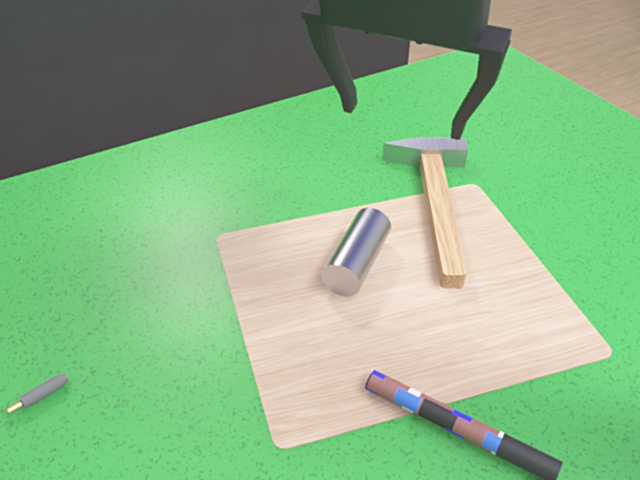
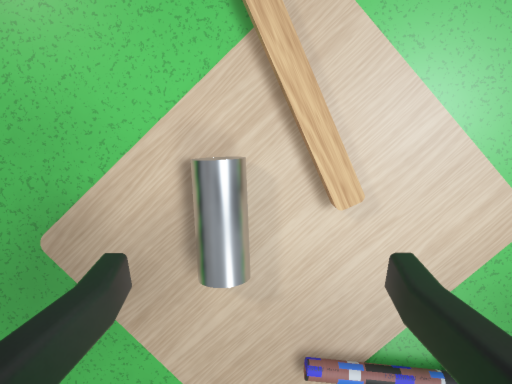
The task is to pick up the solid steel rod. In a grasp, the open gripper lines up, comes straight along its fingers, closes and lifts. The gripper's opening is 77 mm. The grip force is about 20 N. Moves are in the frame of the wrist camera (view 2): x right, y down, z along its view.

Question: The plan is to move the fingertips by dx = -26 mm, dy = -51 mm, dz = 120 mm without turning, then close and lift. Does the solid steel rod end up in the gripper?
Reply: No

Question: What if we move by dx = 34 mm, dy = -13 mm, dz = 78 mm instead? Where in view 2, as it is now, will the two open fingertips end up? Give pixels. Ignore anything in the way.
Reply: (249, 213) and (398, 212)

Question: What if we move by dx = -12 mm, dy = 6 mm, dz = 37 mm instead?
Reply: (132, 266) and (324, 266)

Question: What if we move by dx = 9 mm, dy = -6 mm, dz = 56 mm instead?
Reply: (192, 231) and (362, 231)

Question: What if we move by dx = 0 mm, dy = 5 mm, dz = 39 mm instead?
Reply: (162, 263) and (352, 263)
